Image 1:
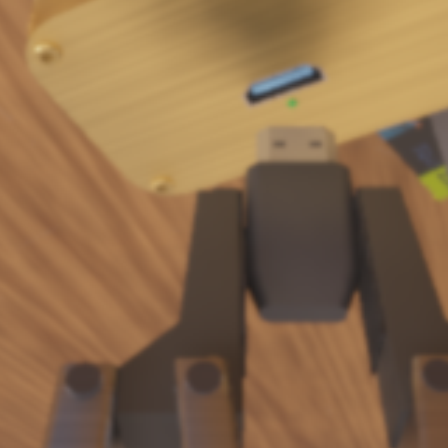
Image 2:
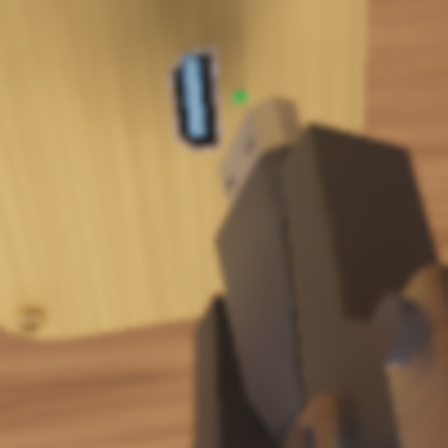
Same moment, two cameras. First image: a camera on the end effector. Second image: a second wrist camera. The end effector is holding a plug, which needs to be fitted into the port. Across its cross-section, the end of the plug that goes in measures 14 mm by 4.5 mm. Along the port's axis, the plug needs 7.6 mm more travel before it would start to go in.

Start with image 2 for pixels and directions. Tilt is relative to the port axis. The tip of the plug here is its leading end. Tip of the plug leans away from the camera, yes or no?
No
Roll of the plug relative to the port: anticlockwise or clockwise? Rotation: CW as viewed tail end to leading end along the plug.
clockwise
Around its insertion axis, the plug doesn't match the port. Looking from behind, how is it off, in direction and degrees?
Clockwise by 24°
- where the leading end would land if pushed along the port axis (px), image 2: (238, 98)
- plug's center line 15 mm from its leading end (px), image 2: (278, 242)
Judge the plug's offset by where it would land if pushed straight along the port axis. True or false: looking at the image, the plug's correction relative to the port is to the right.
False
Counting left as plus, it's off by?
-5.1 mm
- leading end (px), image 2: (251, 139)
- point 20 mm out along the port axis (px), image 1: (295, 171)
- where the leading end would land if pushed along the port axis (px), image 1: (290, 102)
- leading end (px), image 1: (295, 133)
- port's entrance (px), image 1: (282, 84)
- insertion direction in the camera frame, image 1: [-0.06, -0.79, 0.60]
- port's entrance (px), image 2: (195, 103)
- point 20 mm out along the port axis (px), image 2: (225, 221)
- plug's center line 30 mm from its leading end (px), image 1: (302, 283)
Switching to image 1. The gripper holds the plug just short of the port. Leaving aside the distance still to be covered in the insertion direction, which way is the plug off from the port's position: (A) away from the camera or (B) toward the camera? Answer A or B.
A
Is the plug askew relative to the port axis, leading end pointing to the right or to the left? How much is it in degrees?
right, 5°
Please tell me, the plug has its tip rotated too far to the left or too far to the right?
Too far to the right.
